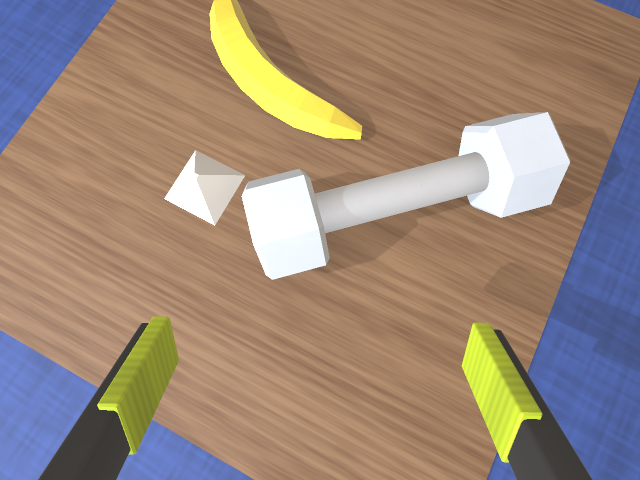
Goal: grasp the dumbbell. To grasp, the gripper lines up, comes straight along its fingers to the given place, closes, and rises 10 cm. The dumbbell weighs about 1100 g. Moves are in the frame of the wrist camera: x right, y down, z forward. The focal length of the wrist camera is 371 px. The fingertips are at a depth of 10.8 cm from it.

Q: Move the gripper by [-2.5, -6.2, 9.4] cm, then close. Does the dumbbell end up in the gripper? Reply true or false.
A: false

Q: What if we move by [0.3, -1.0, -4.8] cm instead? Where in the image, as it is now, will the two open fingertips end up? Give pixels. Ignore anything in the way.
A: [78, 355] and [604, 365]

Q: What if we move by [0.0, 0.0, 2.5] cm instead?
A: [202, 320] and [438, 324]
